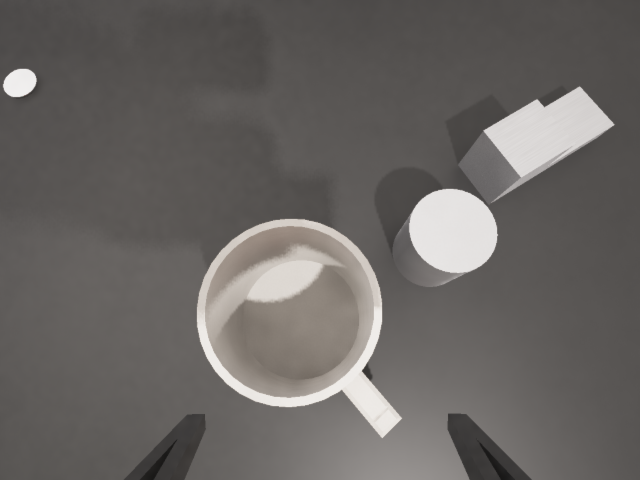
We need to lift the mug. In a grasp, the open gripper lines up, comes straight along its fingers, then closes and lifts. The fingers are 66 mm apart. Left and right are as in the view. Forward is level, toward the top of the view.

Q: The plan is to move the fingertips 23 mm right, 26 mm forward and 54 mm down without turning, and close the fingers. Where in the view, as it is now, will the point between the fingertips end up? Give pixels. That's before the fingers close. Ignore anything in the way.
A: [380, 329]

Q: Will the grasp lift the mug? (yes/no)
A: no

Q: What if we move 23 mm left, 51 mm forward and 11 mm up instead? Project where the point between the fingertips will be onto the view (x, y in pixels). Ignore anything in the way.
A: [243, 231]
